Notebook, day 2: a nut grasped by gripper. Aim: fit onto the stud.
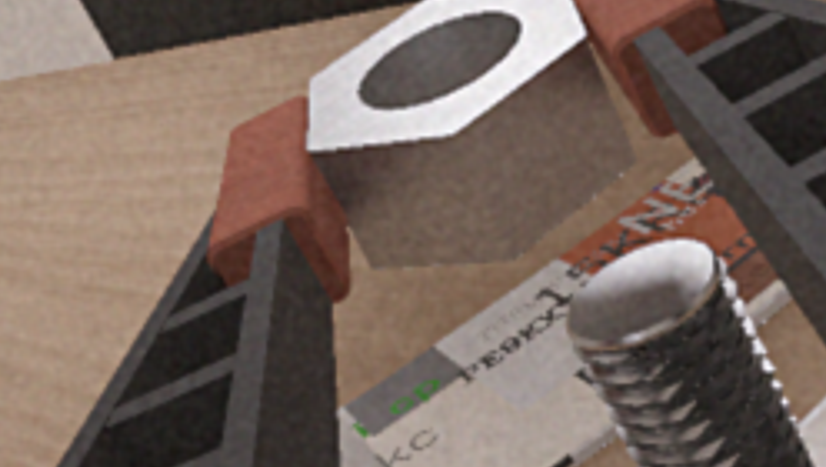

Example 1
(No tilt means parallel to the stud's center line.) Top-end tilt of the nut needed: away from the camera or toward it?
The top end needs tilting 7° away from the camera.

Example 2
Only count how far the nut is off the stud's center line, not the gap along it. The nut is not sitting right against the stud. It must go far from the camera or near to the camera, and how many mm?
Near to the camera, by 8.7 mm.

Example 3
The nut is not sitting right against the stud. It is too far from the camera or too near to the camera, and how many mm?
Too far from the camera, by 8.7 mm.

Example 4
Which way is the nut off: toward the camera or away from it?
Away from the camera, 8.7 mm.

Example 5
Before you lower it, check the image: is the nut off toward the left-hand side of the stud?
Yes

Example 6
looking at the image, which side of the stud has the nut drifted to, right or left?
left

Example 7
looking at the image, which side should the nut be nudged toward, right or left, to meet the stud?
right

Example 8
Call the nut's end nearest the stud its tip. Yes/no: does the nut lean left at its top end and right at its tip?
no
